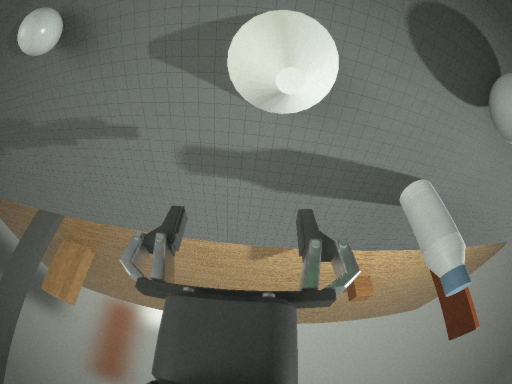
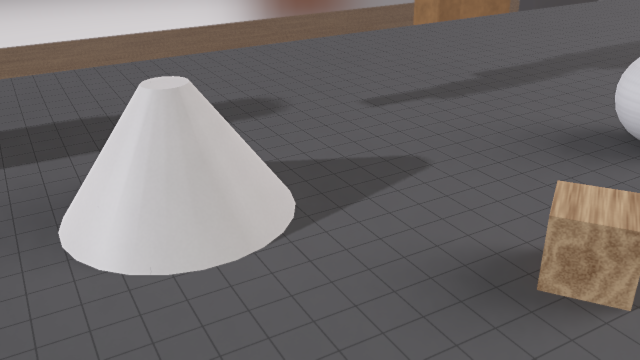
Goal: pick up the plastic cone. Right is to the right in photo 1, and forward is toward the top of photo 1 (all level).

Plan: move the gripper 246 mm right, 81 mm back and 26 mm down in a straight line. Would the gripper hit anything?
Yes.
